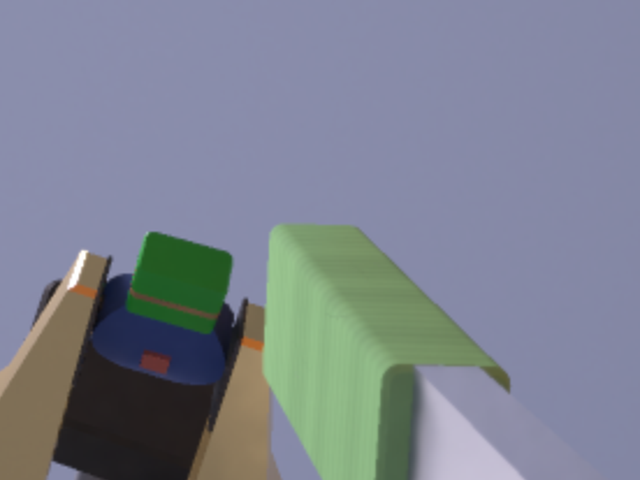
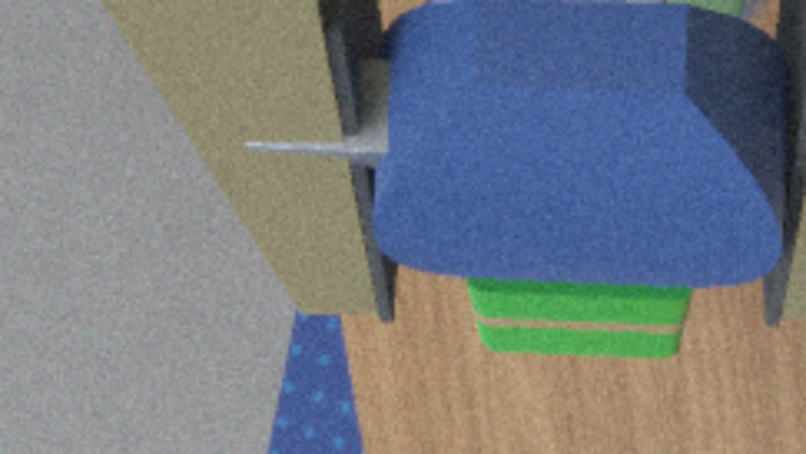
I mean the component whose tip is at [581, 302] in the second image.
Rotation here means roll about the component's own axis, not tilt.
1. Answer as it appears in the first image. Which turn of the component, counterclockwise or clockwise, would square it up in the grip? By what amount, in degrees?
2° clockwise
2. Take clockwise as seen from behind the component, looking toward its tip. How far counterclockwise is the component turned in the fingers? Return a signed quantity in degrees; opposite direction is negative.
-2
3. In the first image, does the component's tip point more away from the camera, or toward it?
Toward
